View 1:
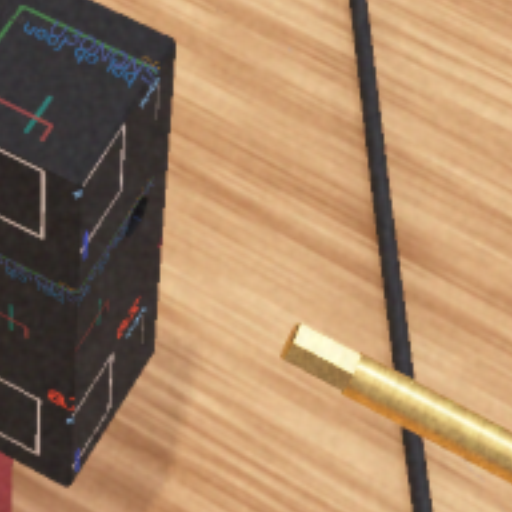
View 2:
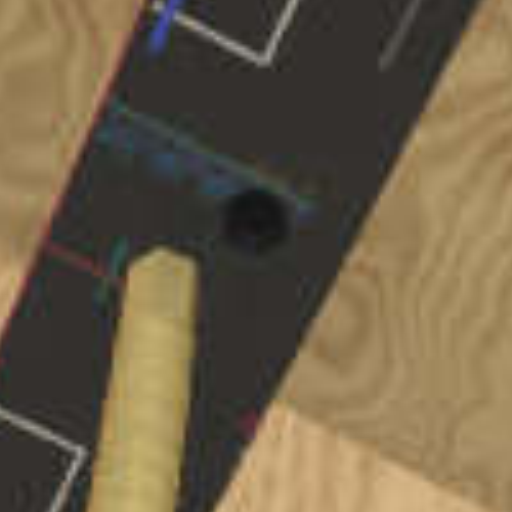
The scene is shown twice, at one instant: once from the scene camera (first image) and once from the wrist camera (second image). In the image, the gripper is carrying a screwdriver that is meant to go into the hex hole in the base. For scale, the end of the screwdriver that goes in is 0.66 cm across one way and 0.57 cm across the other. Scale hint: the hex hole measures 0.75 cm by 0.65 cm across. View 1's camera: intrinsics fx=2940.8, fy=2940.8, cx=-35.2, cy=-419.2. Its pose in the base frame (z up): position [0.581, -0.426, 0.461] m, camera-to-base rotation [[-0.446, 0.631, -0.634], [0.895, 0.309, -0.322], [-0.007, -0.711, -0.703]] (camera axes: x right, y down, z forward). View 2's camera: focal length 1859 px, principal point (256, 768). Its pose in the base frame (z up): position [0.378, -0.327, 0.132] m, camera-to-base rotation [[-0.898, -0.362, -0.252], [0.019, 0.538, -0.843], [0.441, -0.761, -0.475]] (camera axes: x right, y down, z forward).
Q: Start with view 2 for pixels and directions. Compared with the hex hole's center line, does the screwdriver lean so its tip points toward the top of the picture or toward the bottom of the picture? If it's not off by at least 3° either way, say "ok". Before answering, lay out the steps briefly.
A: Tip at (165, 277)
20 mm back along its center line: (145, 417)
If it were straight, that would be at (141, 349)
The difference has a component of 71.3 px toward the bottom of the picture
At about 12.16 px/mm, that's 71.3 / 12.16 = 5.9 mm
Its tail end leans asin(5.9 / 20) = 17° that way, so its tip points toward the top of the picture
=> Up
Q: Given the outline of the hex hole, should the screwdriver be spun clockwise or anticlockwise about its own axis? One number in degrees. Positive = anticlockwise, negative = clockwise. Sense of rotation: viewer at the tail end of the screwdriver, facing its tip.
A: 1
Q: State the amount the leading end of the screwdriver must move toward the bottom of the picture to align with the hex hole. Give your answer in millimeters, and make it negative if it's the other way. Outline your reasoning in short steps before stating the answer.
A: Tip at (165, 277), hex hole at (253, 222)
Gap along the axis ≈ 28.7 mm
Pushed straight in, it lands at (191, 198)
Its miss has a component of 22.8 px toward the top of the picture
Scale that way ≈ 10.01 px/mm
Offset = 22.8 / 10.01 = 2.3 mm
=> 2.3
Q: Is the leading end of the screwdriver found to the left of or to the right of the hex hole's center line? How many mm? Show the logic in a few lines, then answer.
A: Tip at (165, 277), hex hole at (253, 222)
Gap along the axis ≈ 28.7 mm
Pushed straight in, it lands at (191, 198)
Its miss has a component of 61.8 px to the left
Scale that way ≈ 9.85 px/mm
Offset = 61.8 / 9.85 = 6.3 mm
=> 6.3 mm left
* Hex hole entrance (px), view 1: (136, 216)
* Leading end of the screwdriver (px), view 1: (288, 340)
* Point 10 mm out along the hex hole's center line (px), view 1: (196, 246)
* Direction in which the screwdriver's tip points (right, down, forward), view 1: [-0.89, -0.45, 0.09]
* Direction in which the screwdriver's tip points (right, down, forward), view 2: [0.05, -0.74, 0.67]
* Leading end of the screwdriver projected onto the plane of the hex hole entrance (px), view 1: (115, 252)
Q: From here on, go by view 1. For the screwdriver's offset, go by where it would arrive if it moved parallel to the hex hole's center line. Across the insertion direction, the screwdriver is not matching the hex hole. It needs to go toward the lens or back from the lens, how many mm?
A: Back from the lens, 2.7 mm.
